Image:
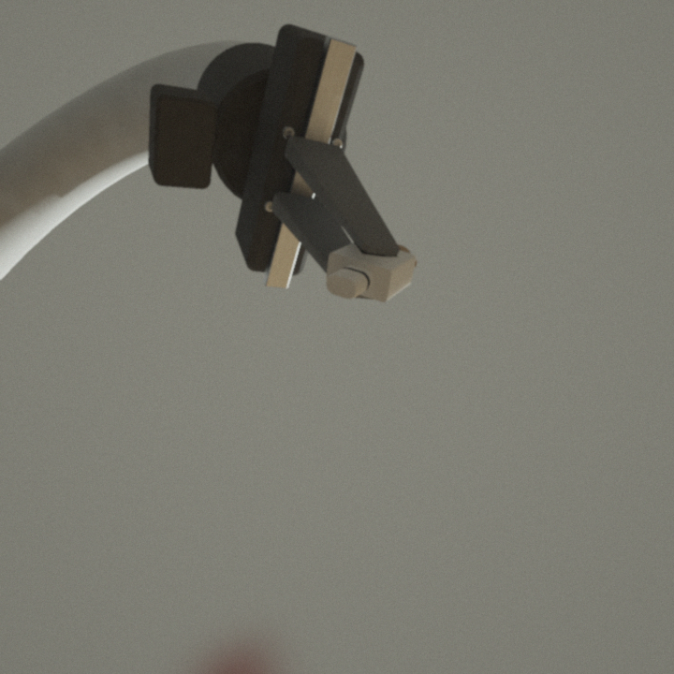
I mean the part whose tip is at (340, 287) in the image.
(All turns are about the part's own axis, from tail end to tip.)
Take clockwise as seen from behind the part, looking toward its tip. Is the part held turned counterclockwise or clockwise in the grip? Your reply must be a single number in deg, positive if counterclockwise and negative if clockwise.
-11
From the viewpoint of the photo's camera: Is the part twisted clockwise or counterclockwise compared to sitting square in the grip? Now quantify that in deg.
Counterclockwise, 11°
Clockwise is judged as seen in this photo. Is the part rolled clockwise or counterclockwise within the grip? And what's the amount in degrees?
Counterclockwise, 11°
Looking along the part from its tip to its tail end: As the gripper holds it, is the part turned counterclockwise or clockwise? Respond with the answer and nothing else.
Counterclockwise
